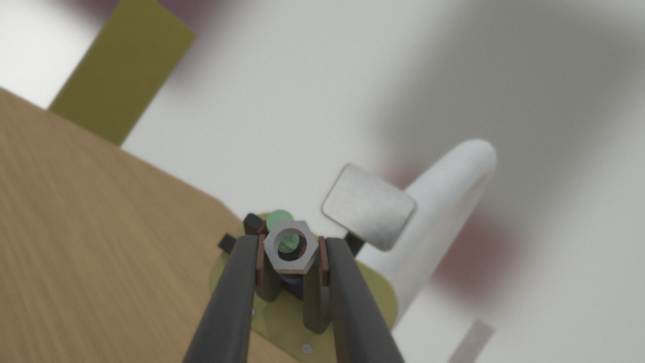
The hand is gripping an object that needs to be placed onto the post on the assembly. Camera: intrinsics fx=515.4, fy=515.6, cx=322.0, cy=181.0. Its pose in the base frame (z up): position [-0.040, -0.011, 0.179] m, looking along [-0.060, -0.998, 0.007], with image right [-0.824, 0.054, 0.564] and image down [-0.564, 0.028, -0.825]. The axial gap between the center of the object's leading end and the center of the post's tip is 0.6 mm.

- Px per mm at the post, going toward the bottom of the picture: 3.5
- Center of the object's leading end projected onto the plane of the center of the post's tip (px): [293, 250]
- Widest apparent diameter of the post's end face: 28 px
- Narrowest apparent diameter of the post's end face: 26 px
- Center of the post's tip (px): [280, 222]
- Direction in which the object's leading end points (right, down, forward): [0.08, 0.33, 0.94]
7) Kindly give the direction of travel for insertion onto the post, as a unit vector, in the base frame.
[-0.26, -0.93, -0.27]
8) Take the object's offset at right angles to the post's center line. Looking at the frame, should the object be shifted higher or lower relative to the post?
Higher
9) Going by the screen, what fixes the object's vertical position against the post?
Bring it higher
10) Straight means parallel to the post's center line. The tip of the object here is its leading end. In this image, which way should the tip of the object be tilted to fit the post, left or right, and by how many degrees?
Left, 4 degrees
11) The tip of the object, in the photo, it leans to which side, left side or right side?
right
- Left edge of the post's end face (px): [266, 222]
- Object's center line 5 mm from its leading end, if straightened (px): [292, 245]
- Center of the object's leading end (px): [293, 249]
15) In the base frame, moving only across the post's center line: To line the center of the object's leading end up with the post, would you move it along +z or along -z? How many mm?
+z, 3.9 mm
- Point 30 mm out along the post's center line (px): [267, 186]
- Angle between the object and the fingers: 39°
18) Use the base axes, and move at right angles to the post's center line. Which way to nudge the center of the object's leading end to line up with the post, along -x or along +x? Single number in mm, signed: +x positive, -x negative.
+7.3
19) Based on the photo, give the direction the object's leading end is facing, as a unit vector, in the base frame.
[-0.31, -0.92, -0.22]
